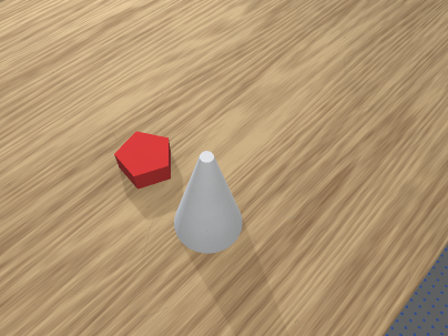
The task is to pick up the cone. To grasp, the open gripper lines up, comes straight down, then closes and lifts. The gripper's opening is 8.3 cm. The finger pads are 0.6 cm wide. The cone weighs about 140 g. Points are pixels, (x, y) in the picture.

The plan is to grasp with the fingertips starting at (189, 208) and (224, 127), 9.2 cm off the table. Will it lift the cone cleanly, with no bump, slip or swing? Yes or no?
Yes
